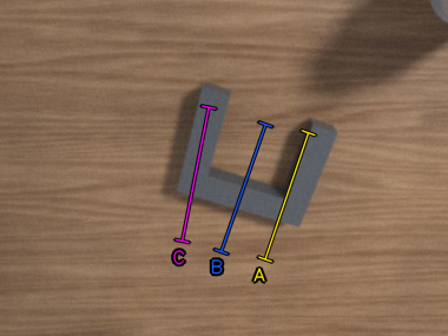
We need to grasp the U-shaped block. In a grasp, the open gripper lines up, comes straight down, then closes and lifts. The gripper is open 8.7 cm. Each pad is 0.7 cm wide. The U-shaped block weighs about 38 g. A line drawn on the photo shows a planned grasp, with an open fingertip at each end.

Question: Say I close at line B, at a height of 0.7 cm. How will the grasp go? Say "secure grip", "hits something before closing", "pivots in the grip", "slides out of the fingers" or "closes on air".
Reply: secure grip
